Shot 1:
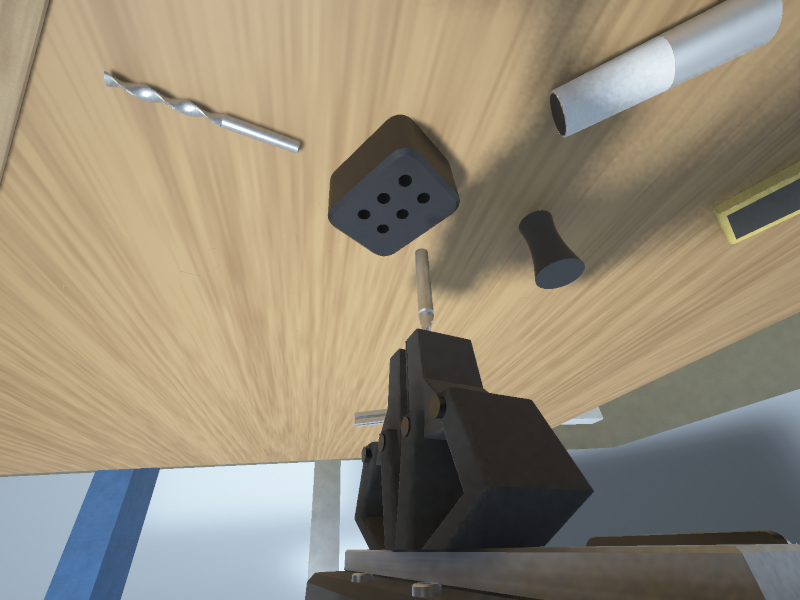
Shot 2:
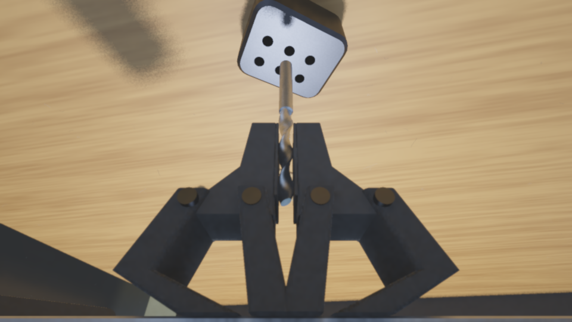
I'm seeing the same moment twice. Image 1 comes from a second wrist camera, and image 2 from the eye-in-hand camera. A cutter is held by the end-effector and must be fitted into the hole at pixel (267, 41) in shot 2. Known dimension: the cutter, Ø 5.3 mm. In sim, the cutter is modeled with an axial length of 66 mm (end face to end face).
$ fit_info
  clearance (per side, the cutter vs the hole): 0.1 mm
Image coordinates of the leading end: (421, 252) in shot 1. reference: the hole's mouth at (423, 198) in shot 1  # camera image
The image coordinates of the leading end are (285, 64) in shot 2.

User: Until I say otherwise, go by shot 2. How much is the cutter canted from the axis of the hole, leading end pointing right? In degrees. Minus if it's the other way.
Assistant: -1
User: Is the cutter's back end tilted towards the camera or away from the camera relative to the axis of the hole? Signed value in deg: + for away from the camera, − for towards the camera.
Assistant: 4
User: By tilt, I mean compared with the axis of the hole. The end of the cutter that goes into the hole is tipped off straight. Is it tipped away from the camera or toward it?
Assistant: toward
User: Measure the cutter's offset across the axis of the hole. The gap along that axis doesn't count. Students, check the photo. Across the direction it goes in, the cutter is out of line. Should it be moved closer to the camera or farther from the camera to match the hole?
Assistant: Farther
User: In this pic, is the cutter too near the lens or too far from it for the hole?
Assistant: Too near
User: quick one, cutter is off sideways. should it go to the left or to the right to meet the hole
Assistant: to the left
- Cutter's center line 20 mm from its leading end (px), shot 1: (424, 291)
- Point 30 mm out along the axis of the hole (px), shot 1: (433, 250)
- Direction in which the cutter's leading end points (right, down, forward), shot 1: [-0.02, -0.80, 0.60]
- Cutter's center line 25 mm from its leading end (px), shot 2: (285, 104)
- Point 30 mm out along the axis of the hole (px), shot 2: (264, 75)
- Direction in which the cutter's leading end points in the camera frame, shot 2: [0.00, -0.81, 0.59]
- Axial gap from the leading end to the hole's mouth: 22.4 mm
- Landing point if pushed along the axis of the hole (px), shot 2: (286, 40)
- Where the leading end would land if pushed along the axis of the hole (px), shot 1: (414, 214)
